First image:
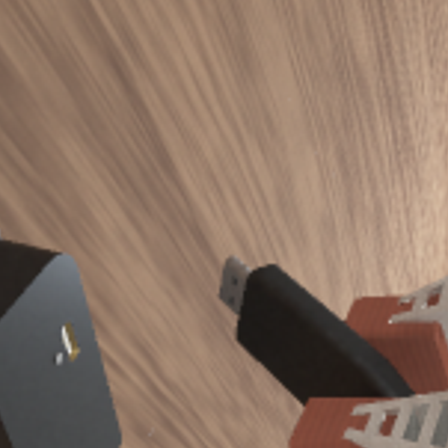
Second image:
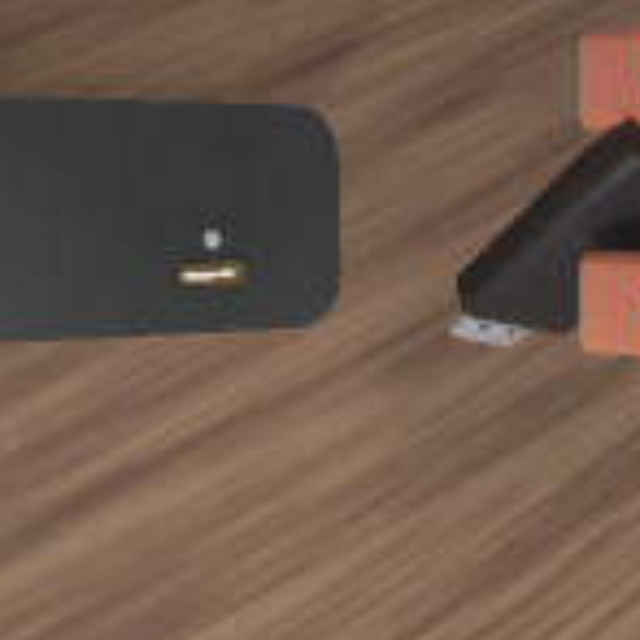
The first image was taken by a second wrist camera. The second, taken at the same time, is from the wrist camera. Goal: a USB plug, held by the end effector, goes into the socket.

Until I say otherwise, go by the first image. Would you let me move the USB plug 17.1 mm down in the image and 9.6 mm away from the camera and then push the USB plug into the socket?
No. Tilt the USB plug's rear end 23° up in the image and 18° away from the camera, pivoting on its leading end. Roll it 14° counterclockwise, as seen from its rear end. Then make that move, and push it straight in.
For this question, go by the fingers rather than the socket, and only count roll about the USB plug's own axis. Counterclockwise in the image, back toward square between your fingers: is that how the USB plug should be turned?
Yes
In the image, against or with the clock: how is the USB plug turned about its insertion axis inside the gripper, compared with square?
with the clock
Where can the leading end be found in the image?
(226, 277)
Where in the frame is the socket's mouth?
(70, 341)
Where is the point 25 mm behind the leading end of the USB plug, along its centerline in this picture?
(333, 373)
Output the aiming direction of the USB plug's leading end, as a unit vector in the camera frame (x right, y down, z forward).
[-0.51, -0.61, 0.61]
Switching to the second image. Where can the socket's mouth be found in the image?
(211, 274)
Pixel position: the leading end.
(481, 332)
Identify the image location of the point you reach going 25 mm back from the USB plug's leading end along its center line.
(607, 219)
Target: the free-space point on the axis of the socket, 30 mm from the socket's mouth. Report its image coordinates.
(337, 280)
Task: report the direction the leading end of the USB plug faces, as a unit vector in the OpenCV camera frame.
[-0.35, 0.51, 0.78]
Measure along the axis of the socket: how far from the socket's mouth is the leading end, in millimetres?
29.5 mm
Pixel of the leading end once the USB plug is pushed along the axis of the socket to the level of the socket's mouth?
(343, 320)
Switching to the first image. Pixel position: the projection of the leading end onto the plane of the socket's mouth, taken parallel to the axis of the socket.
(67, 239)
